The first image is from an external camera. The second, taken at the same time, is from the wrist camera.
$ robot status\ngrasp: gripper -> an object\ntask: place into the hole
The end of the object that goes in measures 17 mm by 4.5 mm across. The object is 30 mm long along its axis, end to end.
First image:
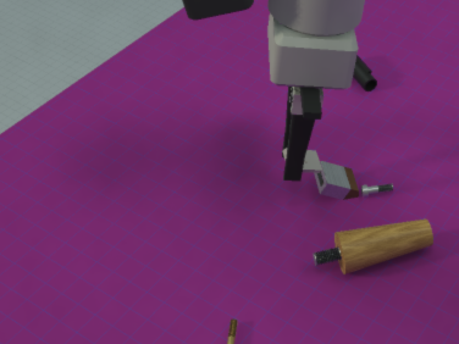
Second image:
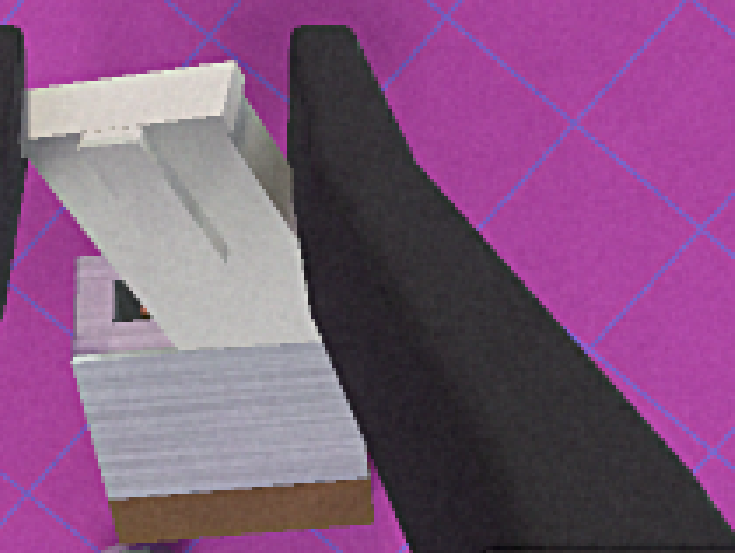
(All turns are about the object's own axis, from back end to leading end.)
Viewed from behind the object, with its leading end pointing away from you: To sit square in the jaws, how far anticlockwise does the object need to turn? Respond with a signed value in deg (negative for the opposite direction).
14

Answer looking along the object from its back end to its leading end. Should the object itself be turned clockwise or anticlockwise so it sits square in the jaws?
Anticlockwise

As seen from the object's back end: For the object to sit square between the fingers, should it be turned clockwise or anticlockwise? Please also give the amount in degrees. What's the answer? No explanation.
14° anticlockwise

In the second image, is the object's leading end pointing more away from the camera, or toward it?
Away

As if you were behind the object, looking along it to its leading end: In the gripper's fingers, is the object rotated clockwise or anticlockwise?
Clockwise
